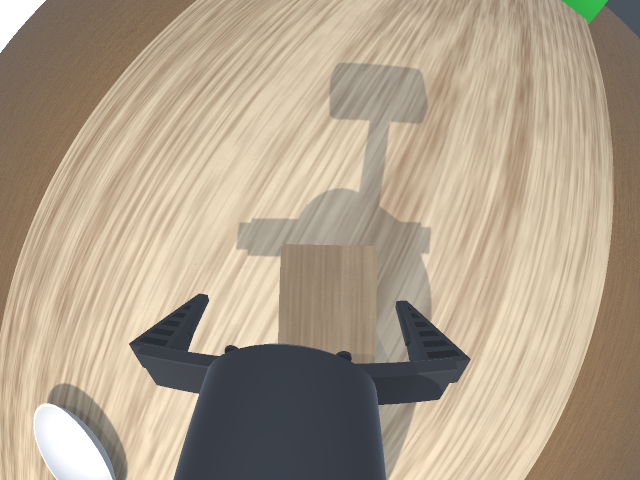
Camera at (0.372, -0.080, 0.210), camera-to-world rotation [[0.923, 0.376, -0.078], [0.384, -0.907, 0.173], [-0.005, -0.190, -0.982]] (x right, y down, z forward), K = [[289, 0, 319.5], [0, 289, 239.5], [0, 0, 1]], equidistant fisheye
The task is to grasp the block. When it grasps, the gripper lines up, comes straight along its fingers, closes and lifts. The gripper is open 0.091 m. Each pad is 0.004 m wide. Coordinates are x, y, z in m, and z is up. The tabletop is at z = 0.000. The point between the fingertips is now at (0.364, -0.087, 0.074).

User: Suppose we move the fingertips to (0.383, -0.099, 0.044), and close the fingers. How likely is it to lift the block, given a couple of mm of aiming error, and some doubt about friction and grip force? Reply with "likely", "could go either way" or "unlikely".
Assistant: likely
